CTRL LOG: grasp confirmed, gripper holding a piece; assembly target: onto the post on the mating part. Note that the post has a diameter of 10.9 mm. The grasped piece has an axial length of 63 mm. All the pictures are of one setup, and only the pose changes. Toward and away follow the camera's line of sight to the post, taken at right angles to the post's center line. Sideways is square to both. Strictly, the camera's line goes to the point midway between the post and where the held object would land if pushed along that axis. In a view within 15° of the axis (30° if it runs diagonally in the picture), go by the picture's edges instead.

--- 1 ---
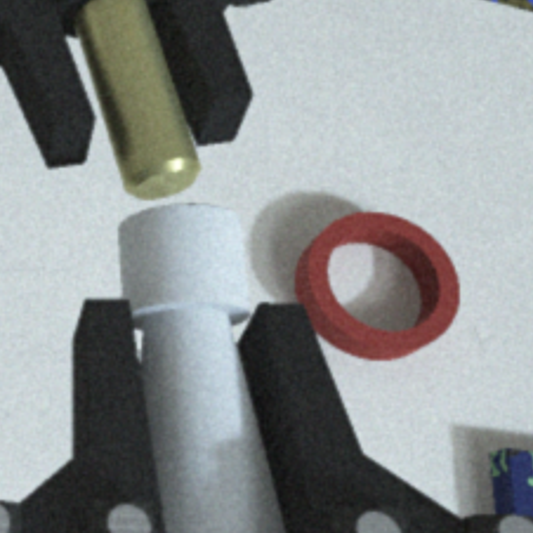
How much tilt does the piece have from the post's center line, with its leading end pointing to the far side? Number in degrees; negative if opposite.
0
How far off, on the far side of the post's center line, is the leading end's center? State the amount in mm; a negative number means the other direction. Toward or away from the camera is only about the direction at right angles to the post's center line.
0
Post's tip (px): [164, 185]

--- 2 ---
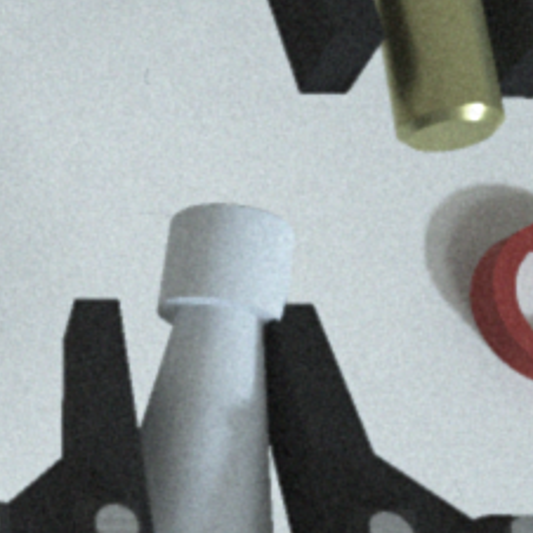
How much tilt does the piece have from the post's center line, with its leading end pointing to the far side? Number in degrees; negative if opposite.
6
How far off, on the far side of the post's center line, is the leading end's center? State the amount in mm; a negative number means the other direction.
17
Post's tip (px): [451, 136]

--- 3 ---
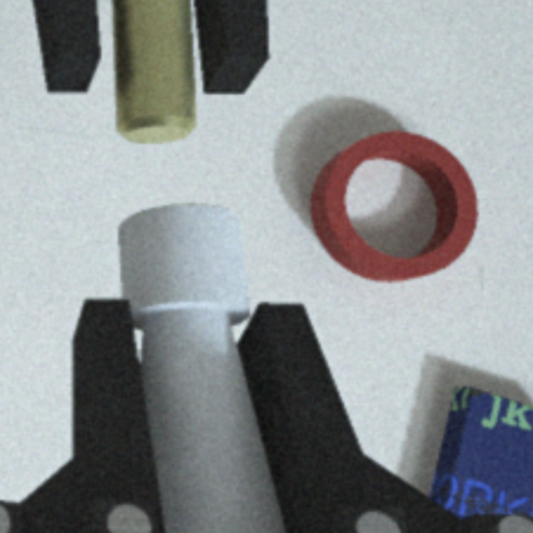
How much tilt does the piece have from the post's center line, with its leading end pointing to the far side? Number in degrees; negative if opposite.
9
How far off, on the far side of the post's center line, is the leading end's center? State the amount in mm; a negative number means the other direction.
1
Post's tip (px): [156, 135]

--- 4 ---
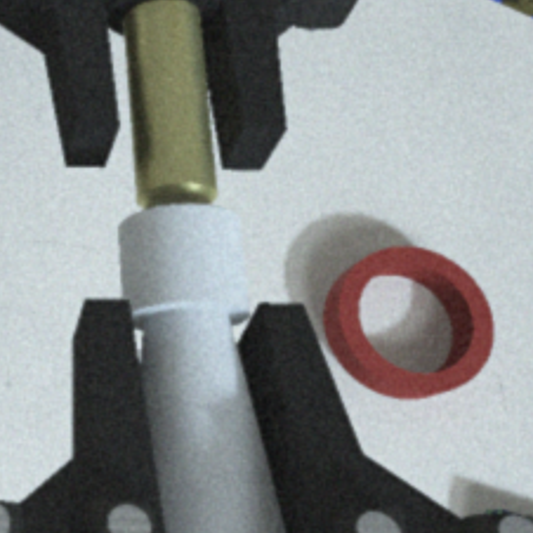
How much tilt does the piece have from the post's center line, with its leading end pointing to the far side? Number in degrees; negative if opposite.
0
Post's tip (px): [177, 205]

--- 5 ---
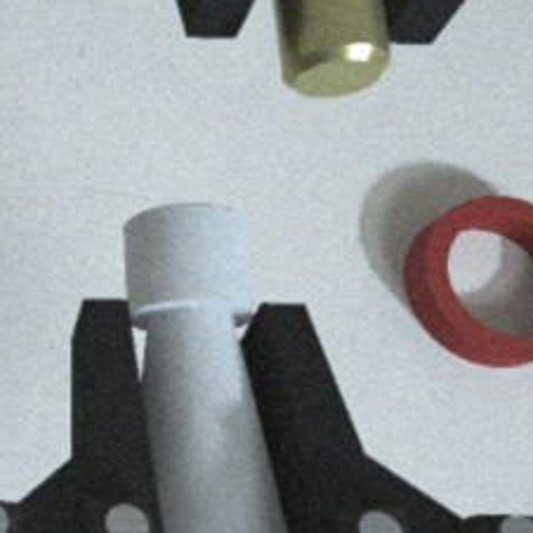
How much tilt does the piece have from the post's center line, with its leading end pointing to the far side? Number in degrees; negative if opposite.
2
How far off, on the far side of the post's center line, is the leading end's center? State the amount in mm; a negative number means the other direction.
28
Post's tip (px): [337, 79]

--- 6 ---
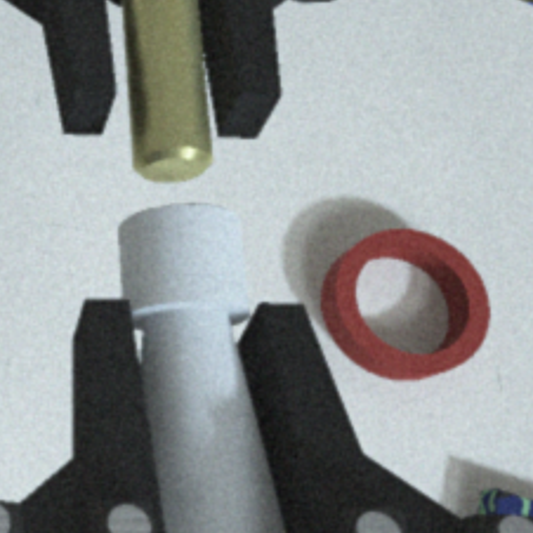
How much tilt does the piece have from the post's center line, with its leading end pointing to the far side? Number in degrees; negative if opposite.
0
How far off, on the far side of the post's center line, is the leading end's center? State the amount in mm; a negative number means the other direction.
0
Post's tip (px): [173, 171]

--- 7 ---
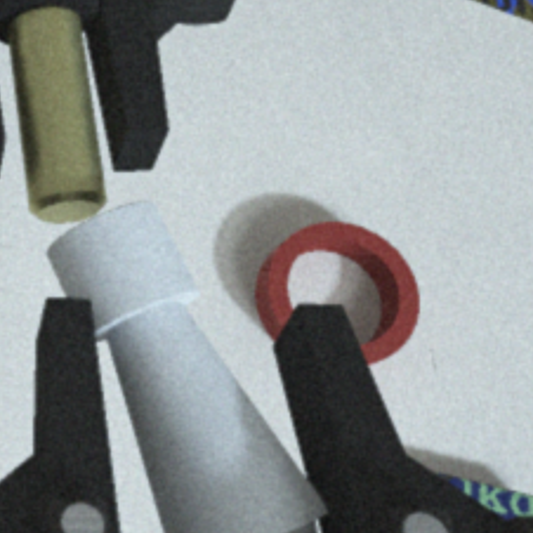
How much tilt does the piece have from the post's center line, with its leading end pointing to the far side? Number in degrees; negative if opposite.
-4
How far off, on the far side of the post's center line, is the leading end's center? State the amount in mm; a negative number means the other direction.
-1
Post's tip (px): [68, 212]

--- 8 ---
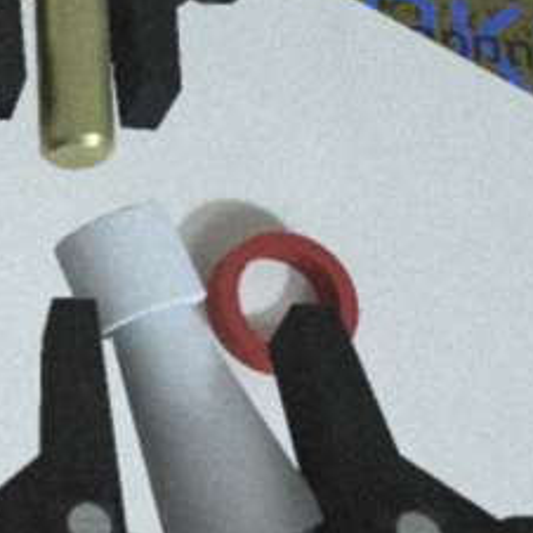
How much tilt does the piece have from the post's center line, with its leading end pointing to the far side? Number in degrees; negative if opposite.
-7
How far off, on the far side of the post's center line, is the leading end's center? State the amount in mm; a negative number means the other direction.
-3
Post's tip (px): [77, 157]
